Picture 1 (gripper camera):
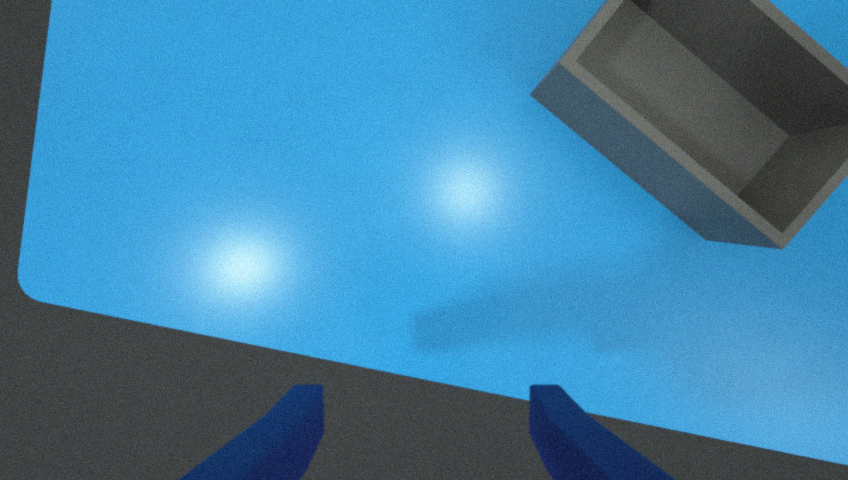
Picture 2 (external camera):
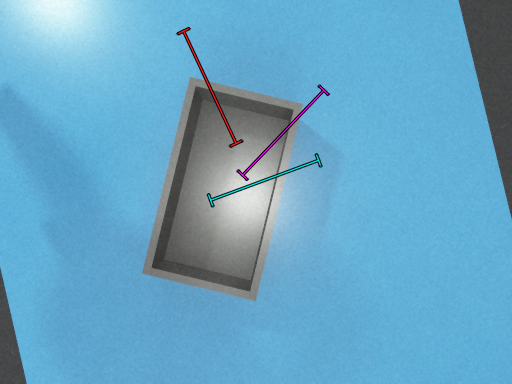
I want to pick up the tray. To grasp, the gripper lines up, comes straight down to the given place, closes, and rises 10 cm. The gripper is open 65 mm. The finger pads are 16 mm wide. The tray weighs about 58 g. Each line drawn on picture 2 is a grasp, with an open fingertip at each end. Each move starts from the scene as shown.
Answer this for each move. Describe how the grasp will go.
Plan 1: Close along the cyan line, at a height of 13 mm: It's held firmly, and lifts cleanly.
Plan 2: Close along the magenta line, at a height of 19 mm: It's held firmly, and lifts cleanly.
